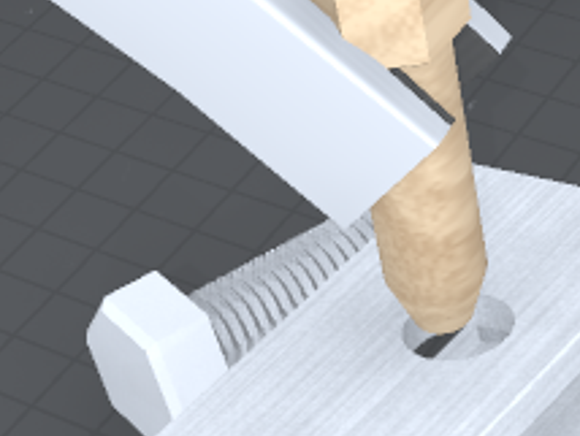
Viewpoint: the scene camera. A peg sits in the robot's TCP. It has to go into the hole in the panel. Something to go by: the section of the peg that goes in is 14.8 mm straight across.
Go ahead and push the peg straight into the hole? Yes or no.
No. Tilt the peg's back end 6° to the far side, pivoting on its tip. Shift the peg 1.7 mm right and 2.6 mm to the near side. Then guide it straight in.
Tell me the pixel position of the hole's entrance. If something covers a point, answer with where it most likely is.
(458, 326)
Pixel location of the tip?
(443, 313)
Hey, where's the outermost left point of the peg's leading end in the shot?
(414, 319)
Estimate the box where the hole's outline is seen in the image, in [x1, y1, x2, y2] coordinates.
[402, 293, 514, 360]
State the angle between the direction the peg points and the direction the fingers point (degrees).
45°
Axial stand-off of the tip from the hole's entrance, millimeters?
0.9 mm
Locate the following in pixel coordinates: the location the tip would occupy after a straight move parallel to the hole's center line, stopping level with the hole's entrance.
(444, 318)
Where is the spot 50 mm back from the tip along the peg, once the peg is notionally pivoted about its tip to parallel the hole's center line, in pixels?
(384, 9)
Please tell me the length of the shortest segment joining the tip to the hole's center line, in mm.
3.1 mm
